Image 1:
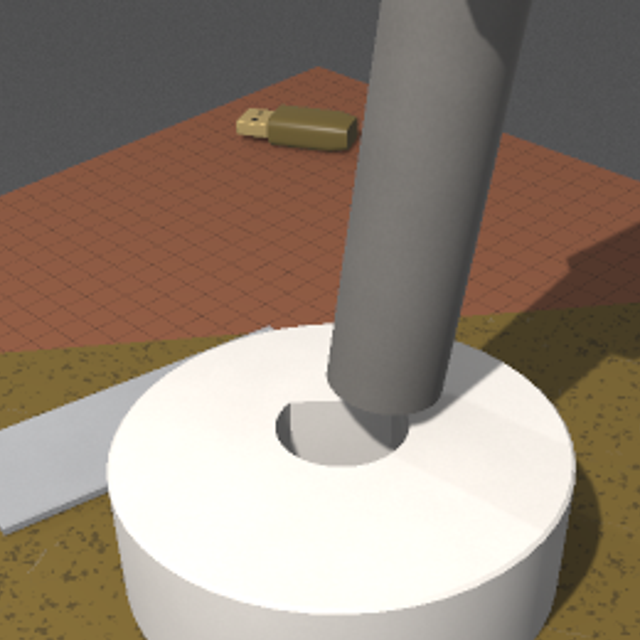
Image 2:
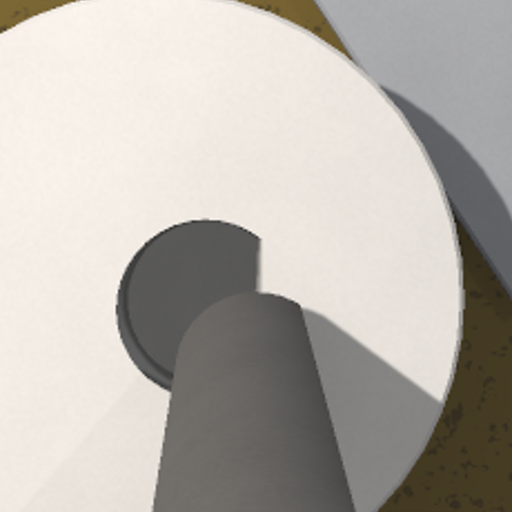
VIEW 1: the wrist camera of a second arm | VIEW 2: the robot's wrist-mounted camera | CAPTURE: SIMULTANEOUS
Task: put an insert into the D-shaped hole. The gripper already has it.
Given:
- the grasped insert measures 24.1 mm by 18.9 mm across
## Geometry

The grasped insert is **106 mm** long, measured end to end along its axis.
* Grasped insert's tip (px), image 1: [384, 379]
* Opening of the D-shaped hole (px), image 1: [342, 425]
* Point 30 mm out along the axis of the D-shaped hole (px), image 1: [341, 295]
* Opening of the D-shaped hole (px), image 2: [206, 310]
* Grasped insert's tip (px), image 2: [256, 371]
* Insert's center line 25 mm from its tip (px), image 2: [259, 414]
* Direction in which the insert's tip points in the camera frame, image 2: [-0.01, -0.25, 0.97]
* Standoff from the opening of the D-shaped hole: 5.7 mm
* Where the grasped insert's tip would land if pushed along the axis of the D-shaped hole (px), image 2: [255, 368]
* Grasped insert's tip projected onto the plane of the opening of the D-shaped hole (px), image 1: [383, 402]
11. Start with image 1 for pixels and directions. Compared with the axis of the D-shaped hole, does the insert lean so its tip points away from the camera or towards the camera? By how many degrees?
0°
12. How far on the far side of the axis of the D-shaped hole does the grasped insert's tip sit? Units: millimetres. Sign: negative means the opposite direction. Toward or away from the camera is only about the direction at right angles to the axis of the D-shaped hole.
7.8
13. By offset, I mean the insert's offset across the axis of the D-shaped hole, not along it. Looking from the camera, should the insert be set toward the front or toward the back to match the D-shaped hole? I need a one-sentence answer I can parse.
It should be set toward the front.
